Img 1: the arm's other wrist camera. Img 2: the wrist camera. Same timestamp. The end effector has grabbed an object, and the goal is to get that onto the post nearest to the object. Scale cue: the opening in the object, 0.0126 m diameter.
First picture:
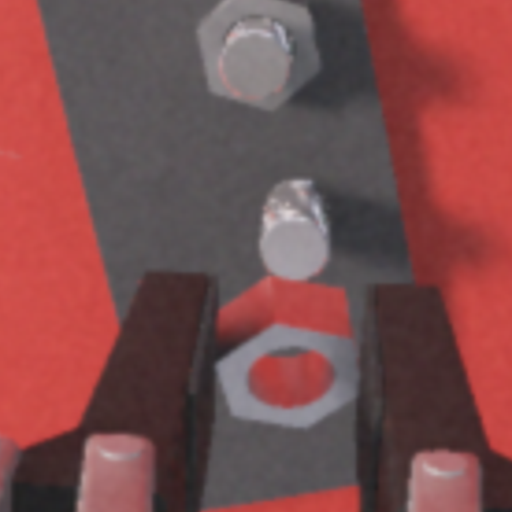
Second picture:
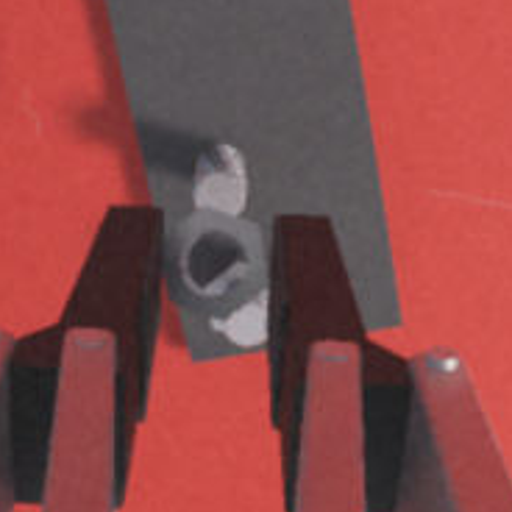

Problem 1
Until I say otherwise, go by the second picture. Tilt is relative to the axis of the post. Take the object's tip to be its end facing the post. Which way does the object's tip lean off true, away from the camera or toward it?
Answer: Away

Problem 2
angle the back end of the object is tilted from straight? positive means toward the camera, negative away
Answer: +22.1°

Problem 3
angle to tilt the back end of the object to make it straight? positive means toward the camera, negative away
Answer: -22.1°

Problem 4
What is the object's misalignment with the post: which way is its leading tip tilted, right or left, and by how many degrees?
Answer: Right, 6.3 degrees
